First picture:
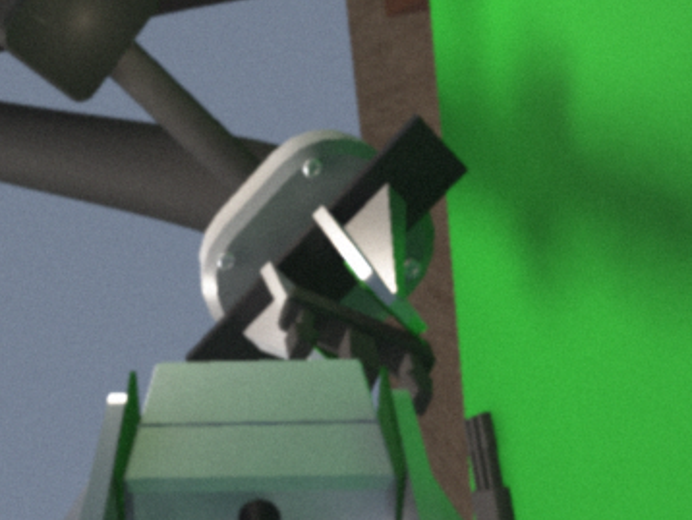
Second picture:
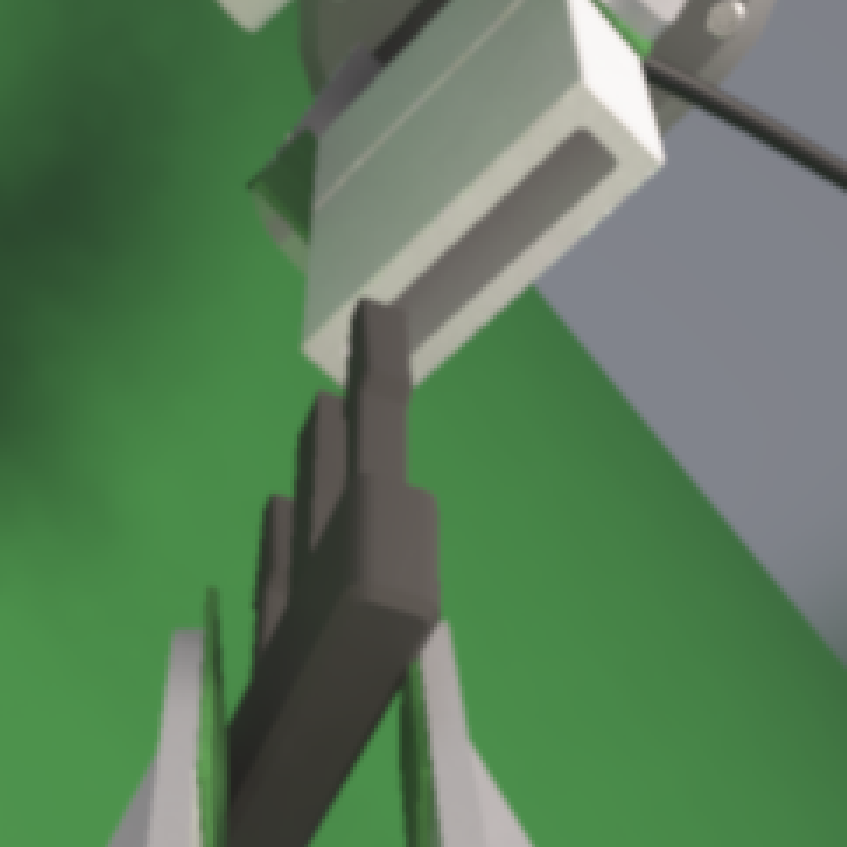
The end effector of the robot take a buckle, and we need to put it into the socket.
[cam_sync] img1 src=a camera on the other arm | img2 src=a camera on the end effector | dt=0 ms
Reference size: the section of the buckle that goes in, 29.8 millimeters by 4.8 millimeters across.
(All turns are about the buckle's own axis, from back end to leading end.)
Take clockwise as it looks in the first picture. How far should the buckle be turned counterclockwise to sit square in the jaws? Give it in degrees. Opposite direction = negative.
-22
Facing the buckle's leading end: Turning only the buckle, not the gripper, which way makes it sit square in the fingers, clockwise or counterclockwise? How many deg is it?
Clockwise, 22°
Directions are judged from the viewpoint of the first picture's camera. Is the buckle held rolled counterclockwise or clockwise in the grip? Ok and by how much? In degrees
Counterclockwise, 22°
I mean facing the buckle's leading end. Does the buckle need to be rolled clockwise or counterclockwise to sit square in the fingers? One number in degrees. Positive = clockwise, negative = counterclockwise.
22
